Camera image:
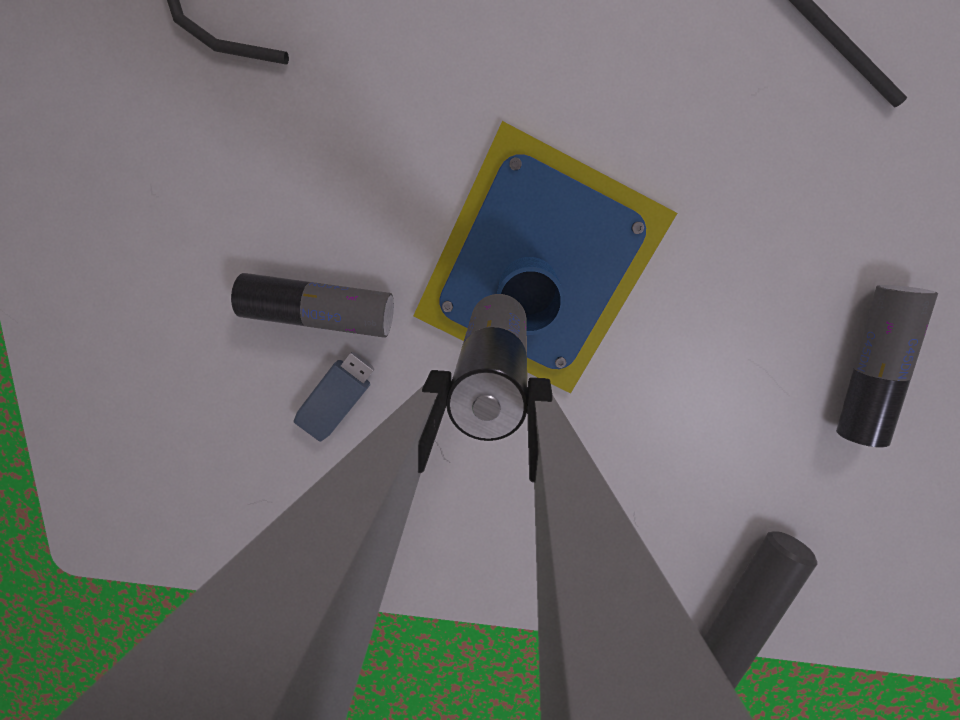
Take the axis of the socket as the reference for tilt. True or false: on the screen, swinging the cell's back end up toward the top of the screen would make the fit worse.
False

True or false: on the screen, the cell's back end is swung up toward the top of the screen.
False

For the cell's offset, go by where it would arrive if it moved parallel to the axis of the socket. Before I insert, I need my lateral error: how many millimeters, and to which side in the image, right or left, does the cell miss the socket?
11.8 mm, left

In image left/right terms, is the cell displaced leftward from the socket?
Yes

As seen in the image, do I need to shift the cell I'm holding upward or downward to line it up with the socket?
upward
